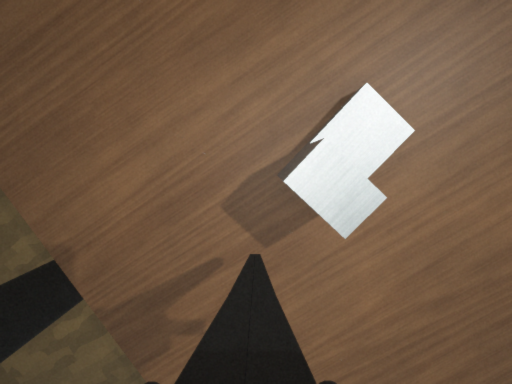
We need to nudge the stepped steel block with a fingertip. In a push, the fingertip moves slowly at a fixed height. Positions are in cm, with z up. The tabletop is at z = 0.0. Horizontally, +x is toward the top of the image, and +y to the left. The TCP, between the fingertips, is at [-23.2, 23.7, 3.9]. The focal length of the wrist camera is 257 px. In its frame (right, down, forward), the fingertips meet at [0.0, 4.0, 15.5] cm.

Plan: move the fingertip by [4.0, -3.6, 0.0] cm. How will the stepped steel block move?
It slides along with almost no turn.
